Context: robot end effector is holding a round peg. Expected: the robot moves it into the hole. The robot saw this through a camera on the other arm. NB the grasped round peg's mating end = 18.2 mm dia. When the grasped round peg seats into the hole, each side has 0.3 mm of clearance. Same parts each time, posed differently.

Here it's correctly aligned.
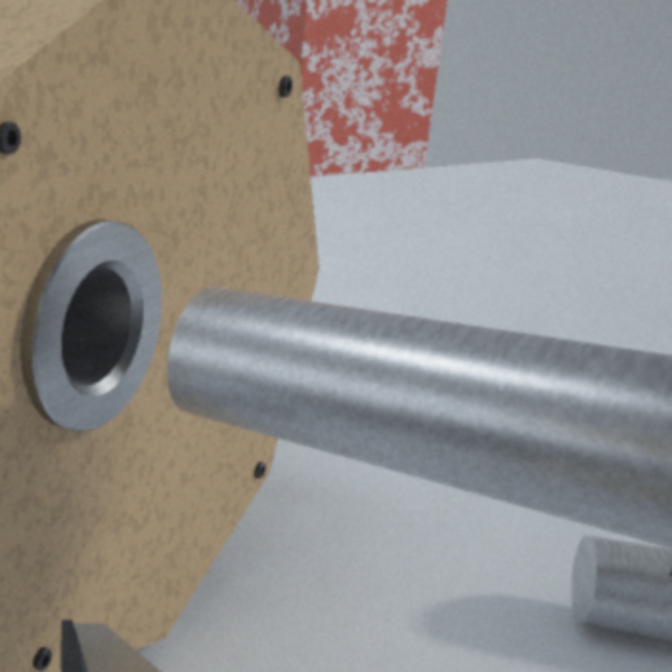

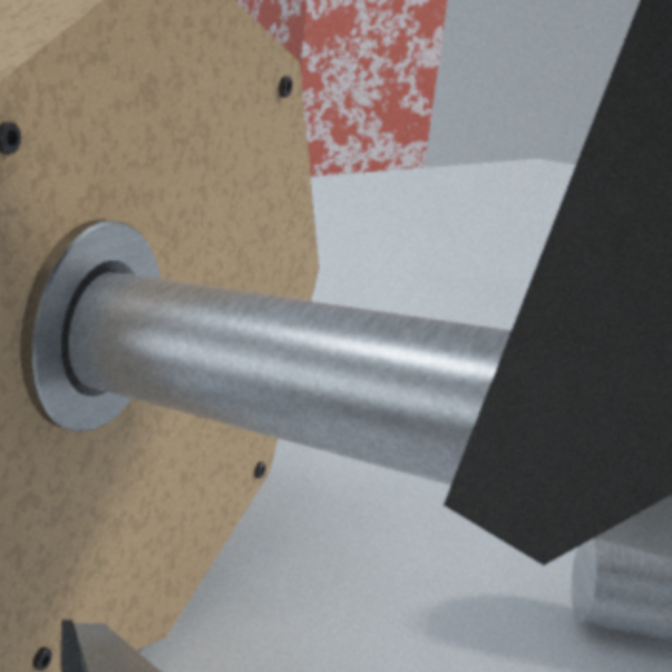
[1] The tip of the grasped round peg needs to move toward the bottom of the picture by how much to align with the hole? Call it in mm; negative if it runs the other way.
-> 0

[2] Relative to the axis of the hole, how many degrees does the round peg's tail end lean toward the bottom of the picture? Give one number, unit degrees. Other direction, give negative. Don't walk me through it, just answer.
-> 0

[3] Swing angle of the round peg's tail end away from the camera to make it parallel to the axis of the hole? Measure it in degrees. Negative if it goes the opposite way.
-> 0

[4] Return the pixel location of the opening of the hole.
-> [104, 329]

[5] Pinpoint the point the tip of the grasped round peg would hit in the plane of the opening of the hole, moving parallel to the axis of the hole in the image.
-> [103, 330]

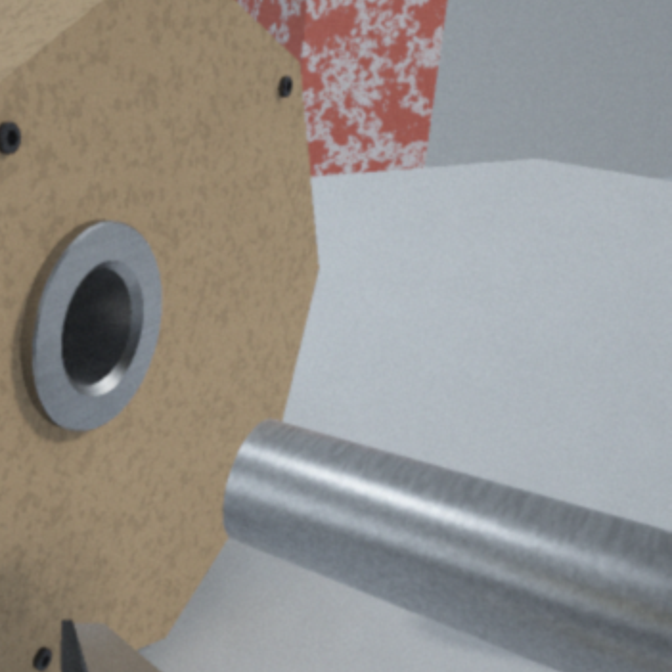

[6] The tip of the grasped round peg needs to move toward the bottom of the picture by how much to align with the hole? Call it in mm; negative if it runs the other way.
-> -16

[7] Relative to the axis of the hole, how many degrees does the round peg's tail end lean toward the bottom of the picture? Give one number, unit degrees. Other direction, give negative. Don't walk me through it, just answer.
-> +1

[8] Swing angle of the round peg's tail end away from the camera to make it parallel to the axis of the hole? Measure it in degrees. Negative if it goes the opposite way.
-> -1

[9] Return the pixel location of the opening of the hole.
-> [104, 329]

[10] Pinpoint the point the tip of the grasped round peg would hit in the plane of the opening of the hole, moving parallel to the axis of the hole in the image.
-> [108, 432]

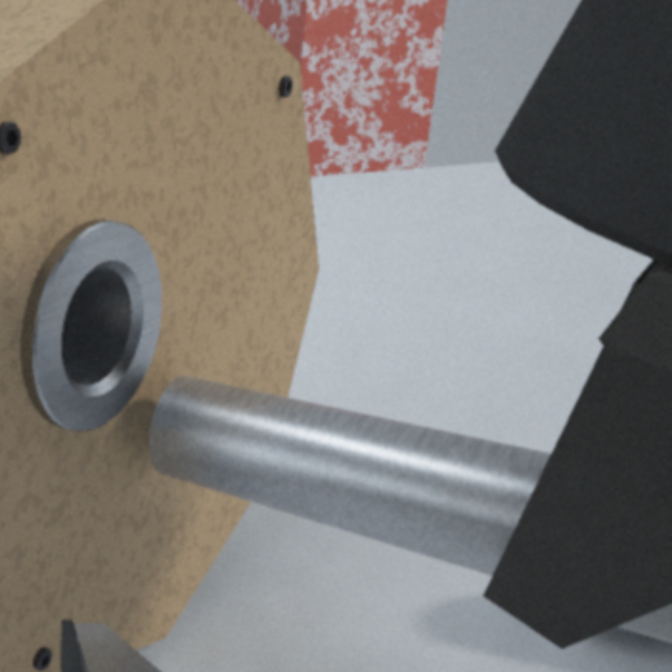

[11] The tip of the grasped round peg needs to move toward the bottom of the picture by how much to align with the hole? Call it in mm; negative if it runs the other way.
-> -12

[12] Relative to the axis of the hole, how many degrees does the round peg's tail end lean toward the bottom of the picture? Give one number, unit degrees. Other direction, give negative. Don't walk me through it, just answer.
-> -2

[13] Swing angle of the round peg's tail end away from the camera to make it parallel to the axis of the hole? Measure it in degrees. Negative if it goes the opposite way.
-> -3

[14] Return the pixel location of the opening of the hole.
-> [104, 329]

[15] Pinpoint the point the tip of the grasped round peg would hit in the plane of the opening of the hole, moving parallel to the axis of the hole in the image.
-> [161, 421]
